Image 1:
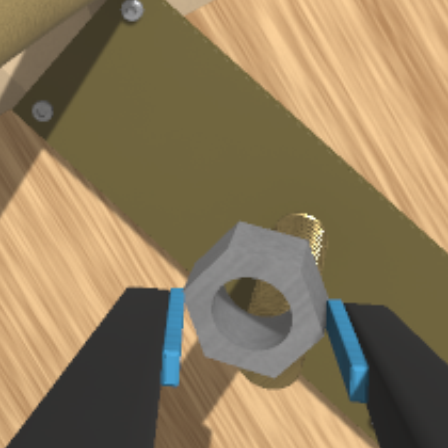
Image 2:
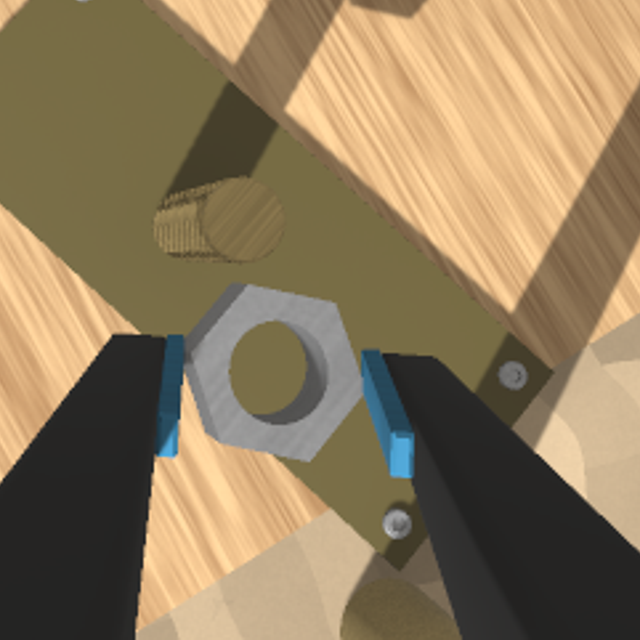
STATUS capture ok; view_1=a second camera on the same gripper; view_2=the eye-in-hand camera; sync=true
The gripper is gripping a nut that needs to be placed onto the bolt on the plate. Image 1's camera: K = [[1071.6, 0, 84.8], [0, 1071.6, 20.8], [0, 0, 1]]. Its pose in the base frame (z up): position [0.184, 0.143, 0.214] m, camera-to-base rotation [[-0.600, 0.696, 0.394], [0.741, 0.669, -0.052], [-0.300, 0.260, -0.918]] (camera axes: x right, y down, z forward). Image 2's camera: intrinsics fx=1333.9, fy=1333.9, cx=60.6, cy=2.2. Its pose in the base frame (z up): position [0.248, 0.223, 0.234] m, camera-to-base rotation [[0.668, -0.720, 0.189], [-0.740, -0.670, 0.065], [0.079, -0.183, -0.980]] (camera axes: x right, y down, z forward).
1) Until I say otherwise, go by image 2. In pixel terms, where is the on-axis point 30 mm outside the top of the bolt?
[300, 213]

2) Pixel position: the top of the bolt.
[245, 219]

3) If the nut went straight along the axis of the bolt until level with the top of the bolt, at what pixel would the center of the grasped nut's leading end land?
[247, 360]

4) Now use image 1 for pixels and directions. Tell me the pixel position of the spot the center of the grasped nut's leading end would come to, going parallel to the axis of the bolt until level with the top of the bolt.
[268, 261]

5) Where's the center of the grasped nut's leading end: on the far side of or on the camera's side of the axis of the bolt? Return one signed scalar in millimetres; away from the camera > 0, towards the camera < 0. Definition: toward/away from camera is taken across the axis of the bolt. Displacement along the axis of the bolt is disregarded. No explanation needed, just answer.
-18.3

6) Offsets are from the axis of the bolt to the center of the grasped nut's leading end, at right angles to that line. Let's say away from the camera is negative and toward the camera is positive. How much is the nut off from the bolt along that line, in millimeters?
+18.3 mm

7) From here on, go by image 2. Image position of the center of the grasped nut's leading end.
[259, 365]

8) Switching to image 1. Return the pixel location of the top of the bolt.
[268, 360]

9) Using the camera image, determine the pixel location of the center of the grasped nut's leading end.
[261, 282]

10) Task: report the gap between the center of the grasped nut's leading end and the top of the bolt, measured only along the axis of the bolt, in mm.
7.1 mm

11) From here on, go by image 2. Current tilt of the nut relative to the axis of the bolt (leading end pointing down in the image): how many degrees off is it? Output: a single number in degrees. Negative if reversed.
0
